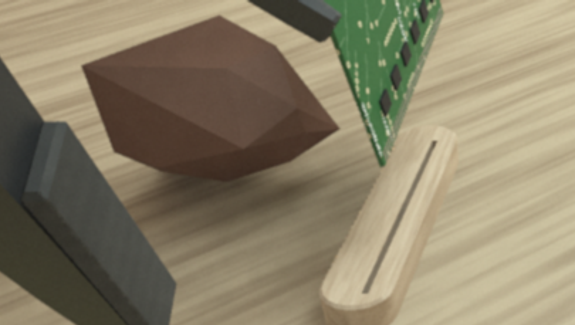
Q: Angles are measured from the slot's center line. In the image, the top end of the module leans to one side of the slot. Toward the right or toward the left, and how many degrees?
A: Toward the left, 10.0°

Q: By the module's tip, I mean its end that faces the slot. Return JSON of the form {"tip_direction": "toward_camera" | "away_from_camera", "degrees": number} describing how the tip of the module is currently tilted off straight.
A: {"tip_direction": "away_from_camera", "degrees": 4.5}

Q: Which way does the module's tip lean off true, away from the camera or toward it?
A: Away

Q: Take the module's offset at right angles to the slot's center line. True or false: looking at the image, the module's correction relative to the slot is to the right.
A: False

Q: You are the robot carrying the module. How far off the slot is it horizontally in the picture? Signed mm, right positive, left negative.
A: +9 mm

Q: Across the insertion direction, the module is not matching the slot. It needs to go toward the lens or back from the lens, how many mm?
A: Toward the lens, 29 mm.

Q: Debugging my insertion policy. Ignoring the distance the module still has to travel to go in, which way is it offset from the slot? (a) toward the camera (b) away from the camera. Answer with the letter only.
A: b

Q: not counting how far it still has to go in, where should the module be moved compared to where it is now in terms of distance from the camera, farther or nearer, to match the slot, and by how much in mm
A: nearer, 29 mm
